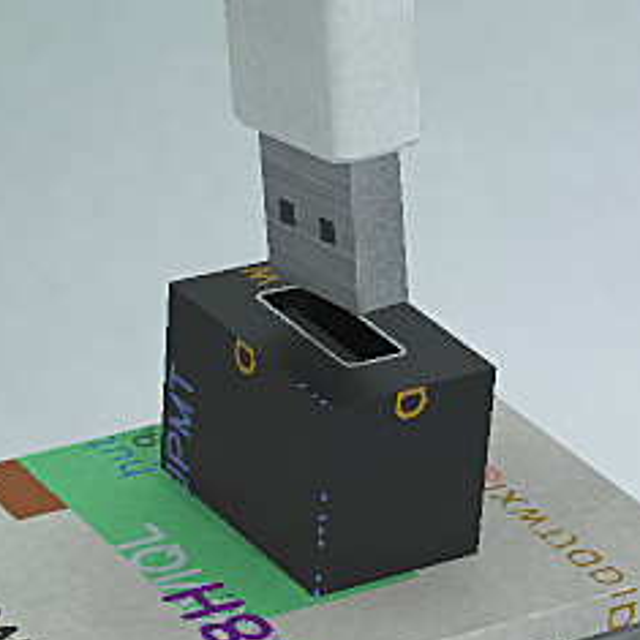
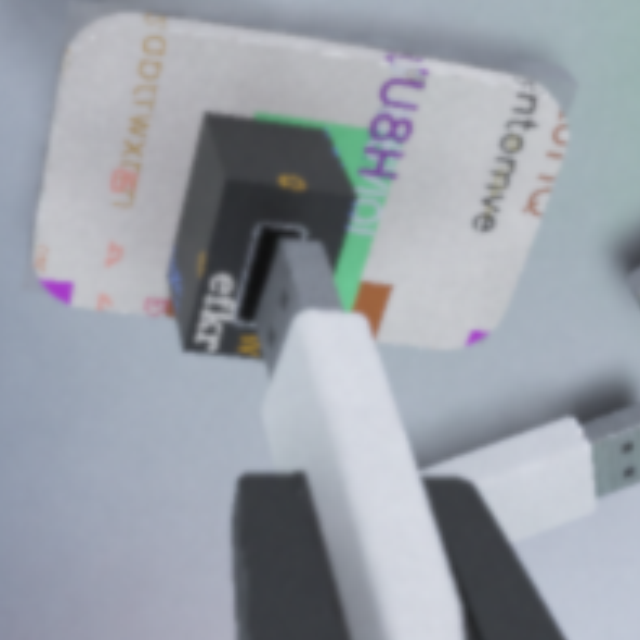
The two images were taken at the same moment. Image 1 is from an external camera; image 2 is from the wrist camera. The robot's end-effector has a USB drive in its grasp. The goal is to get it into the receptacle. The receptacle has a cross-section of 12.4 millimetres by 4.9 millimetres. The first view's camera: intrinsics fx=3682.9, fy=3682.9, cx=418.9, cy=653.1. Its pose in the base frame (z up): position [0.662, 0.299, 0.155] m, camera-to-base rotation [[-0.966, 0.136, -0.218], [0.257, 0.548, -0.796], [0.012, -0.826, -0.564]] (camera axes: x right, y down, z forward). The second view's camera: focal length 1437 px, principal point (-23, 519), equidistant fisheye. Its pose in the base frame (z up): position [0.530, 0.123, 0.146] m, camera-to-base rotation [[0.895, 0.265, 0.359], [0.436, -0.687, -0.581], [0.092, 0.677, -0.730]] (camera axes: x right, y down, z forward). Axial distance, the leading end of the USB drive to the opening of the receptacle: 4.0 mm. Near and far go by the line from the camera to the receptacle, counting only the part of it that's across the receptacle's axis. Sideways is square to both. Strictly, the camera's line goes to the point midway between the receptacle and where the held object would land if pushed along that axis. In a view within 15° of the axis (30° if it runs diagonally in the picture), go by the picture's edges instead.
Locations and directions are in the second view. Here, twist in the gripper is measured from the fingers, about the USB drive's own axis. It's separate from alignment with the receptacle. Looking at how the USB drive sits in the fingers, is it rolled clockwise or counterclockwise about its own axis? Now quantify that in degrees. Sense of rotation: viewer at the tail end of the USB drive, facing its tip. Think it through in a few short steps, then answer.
Across its tip, its midline runs from (266, 281) to (307, 284)
Square in the fingers, that would run from (266, 283) to (307, 282)
So it's rolled about 6° clockwise
Answer: 6° clockwise

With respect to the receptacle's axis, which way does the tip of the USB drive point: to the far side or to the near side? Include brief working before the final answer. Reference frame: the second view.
Tip at (287, 282)
30 mm back along its center line: (352, 504)
If it were straight, that would be at (346, 468)
The difference has a component of 39.4 px to the far side
At about 8.11 px/mm, that's 39.4 / 8.11 = 4.9 mm
Its tail end leans asin(4.9 / 30) = 9° that way, so its tip points to the near side
Answer: near side

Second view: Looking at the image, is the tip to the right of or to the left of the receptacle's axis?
right

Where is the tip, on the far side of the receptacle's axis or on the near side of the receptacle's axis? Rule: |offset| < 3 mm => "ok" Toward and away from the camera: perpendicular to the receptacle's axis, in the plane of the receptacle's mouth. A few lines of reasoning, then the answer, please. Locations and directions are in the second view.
The second view: tip at (287, 282), receptacle at (268, 276)
The first view: tip at (338, 288), receptacle at (330, 324)
Let g be the gap along the axis, d the offset away from the second view's camera, and s the offset to the right in the second view
s ≈ 1.7 mm
In the second view it looks 1.2 mm out along the axis: 0.57 g + 0.82 d - 0.01 s = 1.2
In the first view it looks 2.6 mm out along the axis: 0.89 g + 0.2 d - 0.4 s = 2.6
Solving: g = 4.0 mm, d = -1.3 mm
Answer: ok

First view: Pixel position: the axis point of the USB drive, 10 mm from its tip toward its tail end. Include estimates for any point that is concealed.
(328, 157)

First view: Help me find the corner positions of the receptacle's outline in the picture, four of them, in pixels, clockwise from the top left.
(257, 296), (313, 283), (404, 352), (348, 365)

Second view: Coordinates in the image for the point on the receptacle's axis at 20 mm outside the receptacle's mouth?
(303, 388)

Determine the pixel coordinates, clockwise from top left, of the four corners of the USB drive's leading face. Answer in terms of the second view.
(281, 237), (322, 241), (292, 325), (252, 322)

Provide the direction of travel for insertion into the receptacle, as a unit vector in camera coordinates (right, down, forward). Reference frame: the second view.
[-0.01, -0.67, 0.74]

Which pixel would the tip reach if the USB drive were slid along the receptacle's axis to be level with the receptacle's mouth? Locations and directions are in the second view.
(280, 262)

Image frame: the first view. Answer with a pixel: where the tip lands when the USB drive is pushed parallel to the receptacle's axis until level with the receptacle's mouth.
(334, 336)

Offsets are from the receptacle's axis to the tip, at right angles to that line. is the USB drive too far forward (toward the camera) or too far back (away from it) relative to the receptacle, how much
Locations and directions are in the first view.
too far forward, 2.0 mm

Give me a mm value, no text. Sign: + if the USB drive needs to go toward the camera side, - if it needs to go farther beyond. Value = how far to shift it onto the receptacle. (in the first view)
-2.0
